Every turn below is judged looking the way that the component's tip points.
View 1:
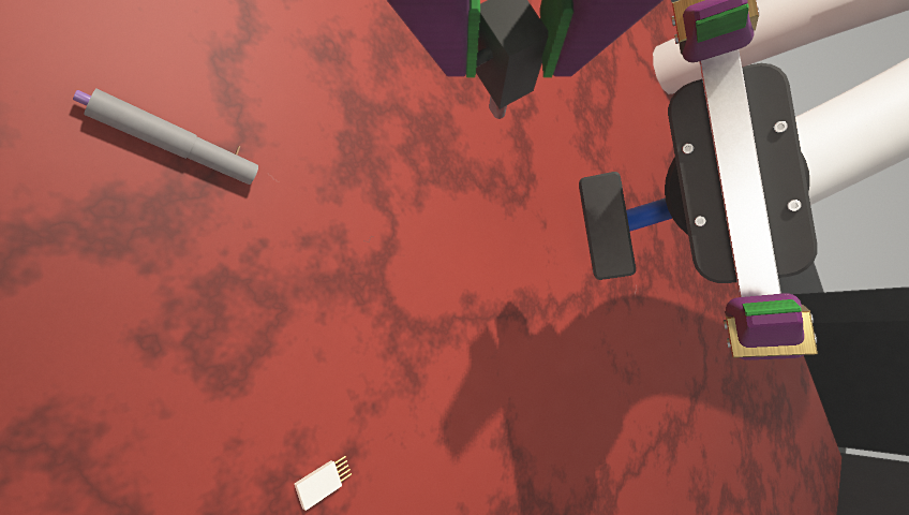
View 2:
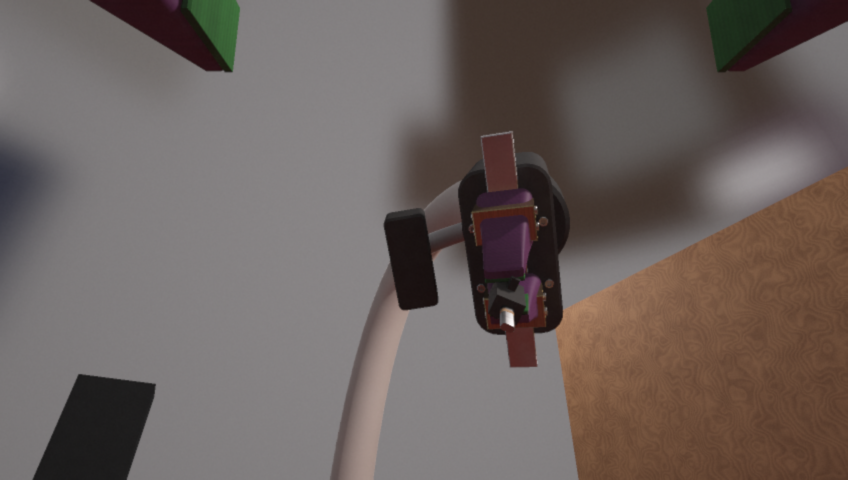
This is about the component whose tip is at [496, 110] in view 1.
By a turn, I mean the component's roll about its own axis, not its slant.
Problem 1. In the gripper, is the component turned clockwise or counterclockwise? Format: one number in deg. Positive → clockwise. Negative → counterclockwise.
-30
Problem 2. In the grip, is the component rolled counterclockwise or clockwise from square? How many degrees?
counterclockwise, 30°
